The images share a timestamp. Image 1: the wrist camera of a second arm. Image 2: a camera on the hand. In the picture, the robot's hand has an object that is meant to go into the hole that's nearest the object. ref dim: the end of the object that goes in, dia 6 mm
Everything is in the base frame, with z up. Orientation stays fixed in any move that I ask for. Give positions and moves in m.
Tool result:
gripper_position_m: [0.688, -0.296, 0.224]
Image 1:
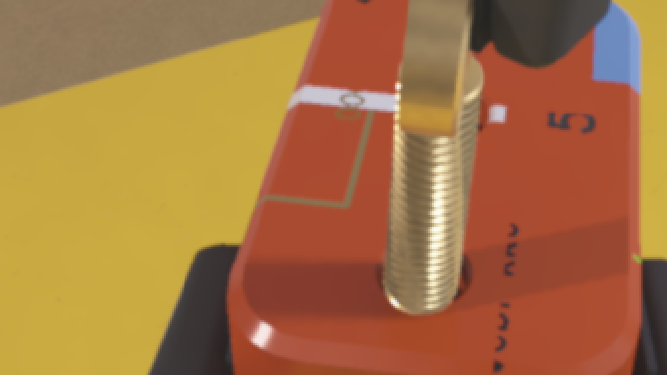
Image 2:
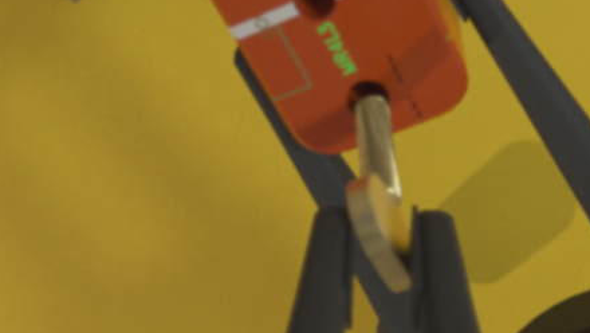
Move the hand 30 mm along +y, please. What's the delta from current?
[0.000, 0.030, 0.000]
